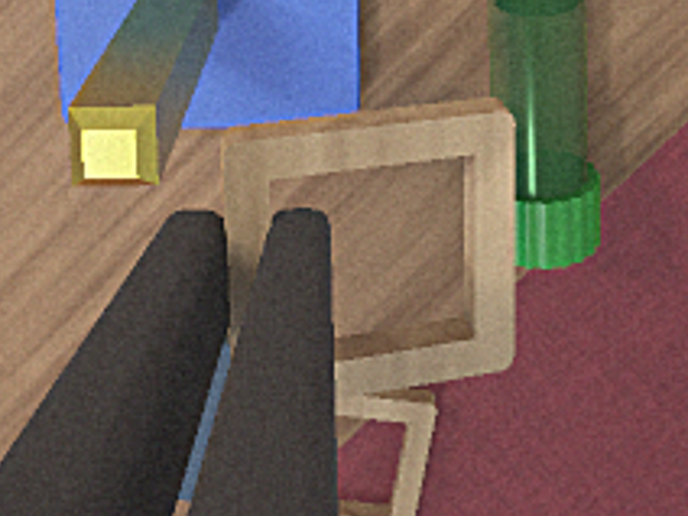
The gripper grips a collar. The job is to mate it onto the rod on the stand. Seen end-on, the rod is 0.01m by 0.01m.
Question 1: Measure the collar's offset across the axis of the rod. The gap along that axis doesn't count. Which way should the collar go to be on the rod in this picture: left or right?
left
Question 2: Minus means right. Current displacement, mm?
-30 mm
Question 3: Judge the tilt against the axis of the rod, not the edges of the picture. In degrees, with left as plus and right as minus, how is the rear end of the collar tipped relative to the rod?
-10.7°
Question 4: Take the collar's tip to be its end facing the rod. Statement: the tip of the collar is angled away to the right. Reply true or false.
false
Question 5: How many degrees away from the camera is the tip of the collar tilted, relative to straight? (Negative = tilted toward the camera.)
3.1°
